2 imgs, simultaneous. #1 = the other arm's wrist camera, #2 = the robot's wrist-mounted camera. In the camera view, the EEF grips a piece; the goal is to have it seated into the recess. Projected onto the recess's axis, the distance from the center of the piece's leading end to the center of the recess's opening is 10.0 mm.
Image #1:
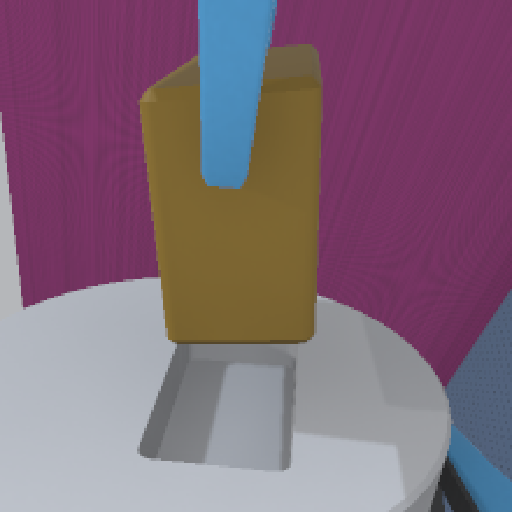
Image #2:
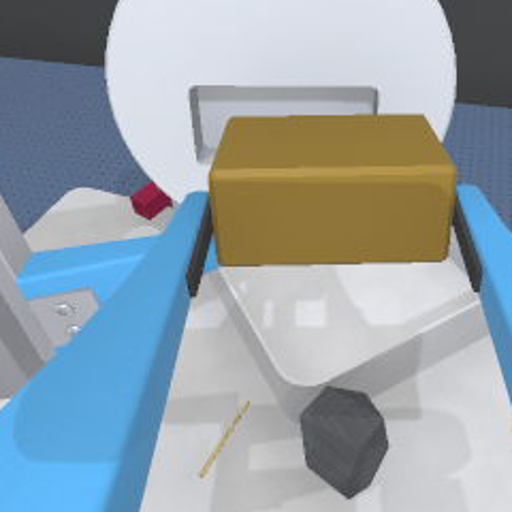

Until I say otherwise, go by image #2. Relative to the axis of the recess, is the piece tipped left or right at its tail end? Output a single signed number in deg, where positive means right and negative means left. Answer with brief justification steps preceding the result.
Leading end at (326, 155)
20 mm back along its center line: (331, 201)
If it were straight, that would be at (328, 210)
The difference has a component of 1.9 px right
At about 5.97 px/mm, that's 1.9 / 5.97 = 0.3 mm
Its tail end leans asin(0.3 / 20) = 1° that way, so its leading end points left
Answer: 1

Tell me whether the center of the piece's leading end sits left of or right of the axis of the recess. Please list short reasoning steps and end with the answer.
Leading end at (326, 155), recess at (284, 127)
Gap along the axis ≈ 10.0 mm
Pushed straight in, it lands at (326, 134)
Its miss has a component of 41.5 px right
Scale that way ≈ 4.73 px/mm
Offset = 41.5 / 4.73 = 8.8 mm
Answer: Right

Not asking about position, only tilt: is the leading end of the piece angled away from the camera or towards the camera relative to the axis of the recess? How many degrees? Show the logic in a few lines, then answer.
Leading end at (326, 155)
20 mm back along its center line: (331, 201)
If it were straight, that would be at (328, 210)
The difference has a component of 8.8 px towards the camera
At about 5.08 px/mm, that's 8.8 / 5.08 = 1.7 mm
Its tail end leans asin(1.7 / 20) = 5° that way, so its leading end points away from the camera
Answer: Away, 5 degrees

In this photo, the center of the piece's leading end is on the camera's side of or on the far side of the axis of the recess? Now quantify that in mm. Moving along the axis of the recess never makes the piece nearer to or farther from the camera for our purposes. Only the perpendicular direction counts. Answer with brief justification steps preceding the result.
Image #2: leading end at (326, 155), recess at (284, 127)
Image #1: leading end at (250, 285), recess at (230, 377)
Let g be the gap along the axis, d the offset away from image #2's camera, and s the offset to the right in image #2
s ≈ 8.8 mm
In image #2 it looks 4.5 mm out along the axis: 0.41 g + 0.91 d - 0.08 s = 4.5
In image #1 it looks 13.0 mm out along the axis: 0.85 g - 0.07 d + 0.52 s = 13.0
Solving: g = 10.0 mm, d = 1.2 mm
Answer: Far side, 1.2 mm

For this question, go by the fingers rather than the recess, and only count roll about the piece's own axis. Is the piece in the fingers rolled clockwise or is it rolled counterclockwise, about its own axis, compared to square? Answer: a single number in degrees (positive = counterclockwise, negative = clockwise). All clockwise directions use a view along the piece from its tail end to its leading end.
-1
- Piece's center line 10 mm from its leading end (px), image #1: (248, 212)
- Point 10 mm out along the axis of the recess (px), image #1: (233, 311)
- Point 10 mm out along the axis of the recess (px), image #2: (282, 148)
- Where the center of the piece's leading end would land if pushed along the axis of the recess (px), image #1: (246, 348)

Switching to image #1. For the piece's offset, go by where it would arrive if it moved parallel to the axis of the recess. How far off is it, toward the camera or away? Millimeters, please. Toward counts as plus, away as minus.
-8.6 mm
